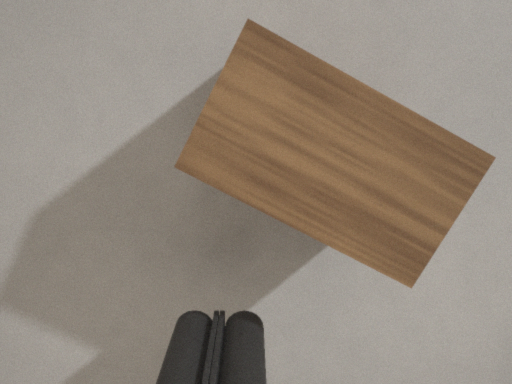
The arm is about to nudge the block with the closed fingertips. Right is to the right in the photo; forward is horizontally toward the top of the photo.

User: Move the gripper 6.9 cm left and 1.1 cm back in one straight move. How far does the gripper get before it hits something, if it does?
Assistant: All the way

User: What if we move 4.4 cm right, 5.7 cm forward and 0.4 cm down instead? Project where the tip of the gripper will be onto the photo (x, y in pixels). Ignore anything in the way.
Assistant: [359, 153]

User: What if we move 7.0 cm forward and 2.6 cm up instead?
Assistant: [206, 112]

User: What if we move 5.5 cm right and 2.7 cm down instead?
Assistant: [367, 291]

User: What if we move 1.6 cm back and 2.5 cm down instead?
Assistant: [224, 333]

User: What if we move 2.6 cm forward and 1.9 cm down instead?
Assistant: [222, 234]

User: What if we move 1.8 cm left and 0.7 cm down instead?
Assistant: [167, 319]
